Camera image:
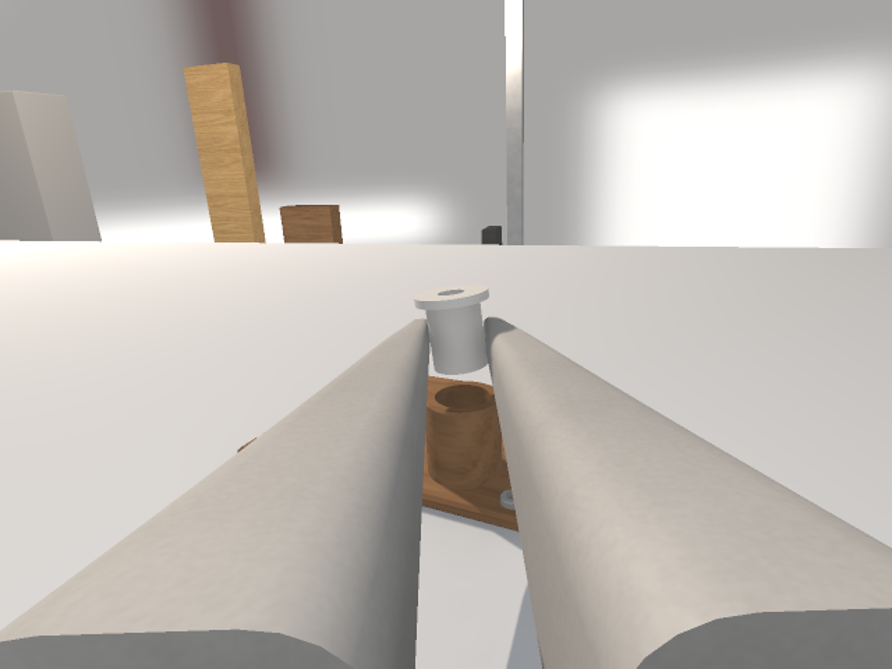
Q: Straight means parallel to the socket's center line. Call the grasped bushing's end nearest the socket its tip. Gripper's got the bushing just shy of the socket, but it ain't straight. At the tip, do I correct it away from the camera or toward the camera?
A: Away
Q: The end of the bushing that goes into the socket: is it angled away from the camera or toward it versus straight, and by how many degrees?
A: Toward the camera, 4°
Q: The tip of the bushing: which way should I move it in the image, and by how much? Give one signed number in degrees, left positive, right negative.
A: 5°
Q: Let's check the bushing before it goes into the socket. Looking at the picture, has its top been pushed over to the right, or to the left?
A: Left
